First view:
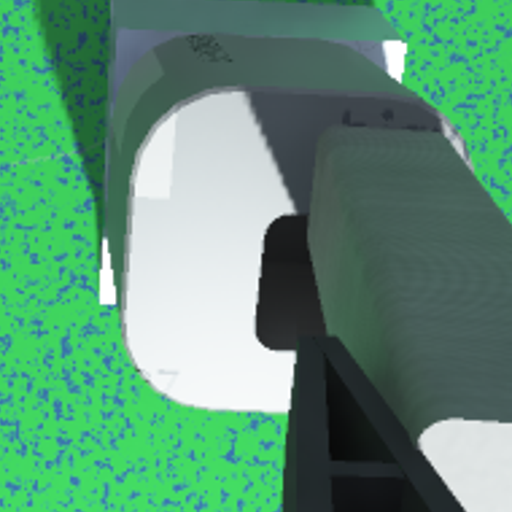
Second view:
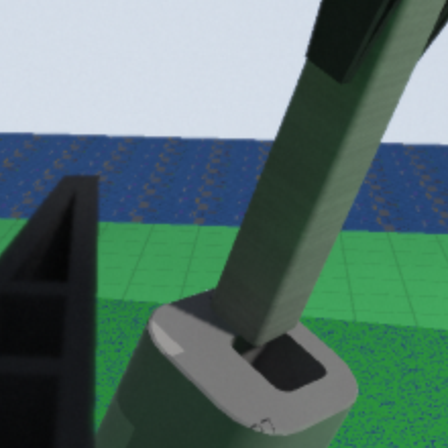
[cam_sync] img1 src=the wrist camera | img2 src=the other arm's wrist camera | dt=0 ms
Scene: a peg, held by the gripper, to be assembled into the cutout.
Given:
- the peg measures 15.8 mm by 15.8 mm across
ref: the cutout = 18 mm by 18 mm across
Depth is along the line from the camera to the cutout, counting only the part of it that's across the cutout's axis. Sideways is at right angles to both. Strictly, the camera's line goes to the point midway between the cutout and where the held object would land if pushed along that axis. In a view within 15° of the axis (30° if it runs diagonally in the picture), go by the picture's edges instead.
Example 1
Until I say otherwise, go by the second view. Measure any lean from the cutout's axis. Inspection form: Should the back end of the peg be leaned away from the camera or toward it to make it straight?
The back end should be leaned 6° away from the camera.

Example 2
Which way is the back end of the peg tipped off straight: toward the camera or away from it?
The back end is tipped toward the camera.

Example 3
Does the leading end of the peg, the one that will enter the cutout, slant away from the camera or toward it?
away

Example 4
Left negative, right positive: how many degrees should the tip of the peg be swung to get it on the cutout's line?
-3°

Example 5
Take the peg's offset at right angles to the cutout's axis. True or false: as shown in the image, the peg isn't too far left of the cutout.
False

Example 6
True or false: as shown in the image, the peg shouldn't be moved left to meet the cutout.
True

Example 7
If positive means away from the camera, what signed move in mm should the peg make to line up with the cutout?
-8.9 mm

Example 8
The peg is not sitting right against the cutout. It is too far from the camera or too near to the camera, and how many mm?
Too far from the camera, by 8.9 mm.

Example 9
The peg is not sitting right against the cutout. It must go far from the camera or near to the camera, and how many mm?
Near to the camera, by 8.9 mm.
